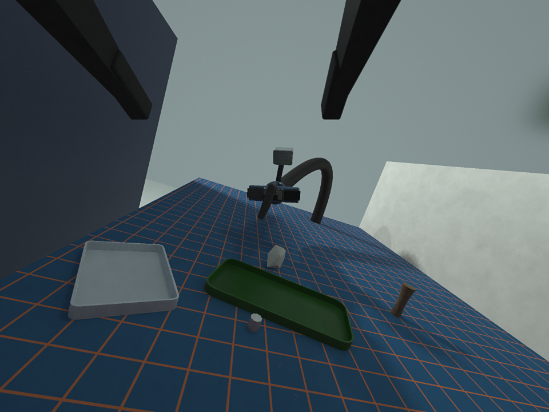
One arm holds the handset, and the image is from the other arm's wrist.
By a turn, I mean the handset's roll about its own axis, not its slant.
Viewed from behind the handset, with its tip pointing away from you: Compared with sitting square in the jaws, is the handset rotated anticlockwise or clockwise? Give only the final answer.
anticlockwise
